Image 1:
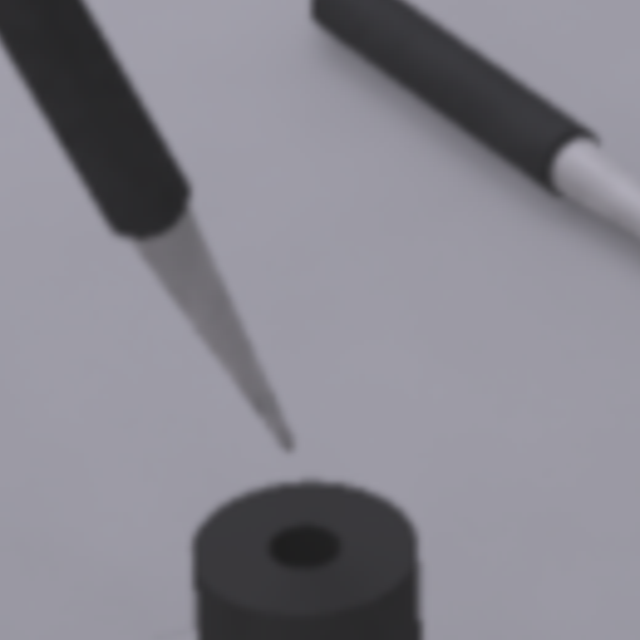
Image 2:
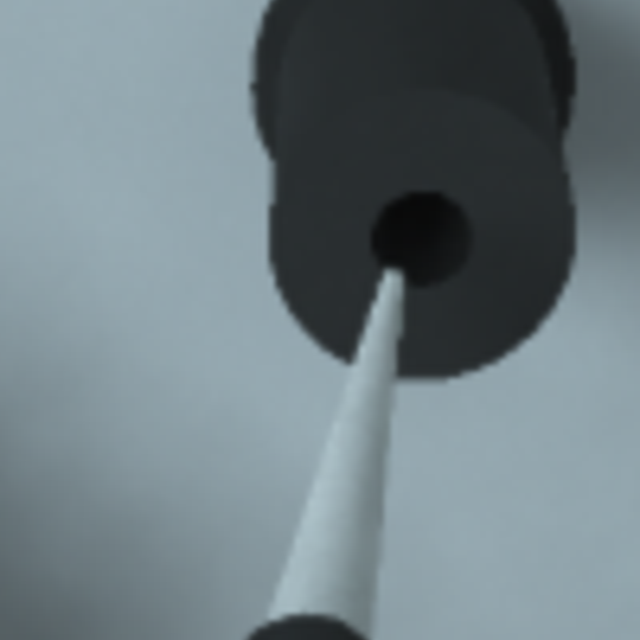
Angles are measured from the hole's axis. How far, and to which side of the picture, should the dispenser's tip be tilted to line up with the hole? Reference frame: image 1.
20° to the left
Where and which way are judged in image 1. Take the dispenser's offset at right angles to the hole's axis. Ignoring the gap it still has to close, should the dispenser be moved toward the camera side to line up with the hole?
Yes
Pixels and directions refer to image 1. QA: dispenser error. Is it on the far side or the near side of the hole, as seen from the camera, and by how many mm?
Far side, 2 mm
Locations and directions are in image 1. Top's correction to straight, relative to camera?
10° away from the camera.
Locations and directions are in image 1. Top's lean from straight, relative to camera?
10° toward the camera.
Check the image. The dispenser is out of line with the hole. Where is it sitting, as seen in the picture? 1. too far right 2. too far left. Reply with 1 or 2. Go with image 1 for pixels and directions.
2
